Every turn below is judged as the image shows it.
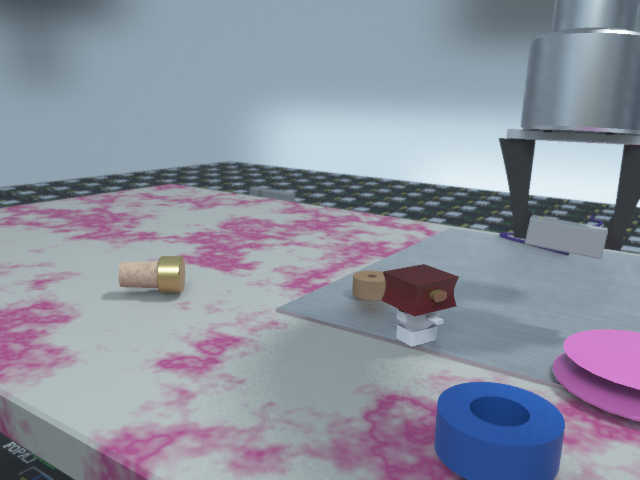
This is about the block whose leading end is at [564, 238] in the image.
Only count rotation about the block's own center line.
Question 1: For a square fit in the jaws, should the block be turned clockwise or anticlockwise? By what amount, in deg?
5° anticlockwise
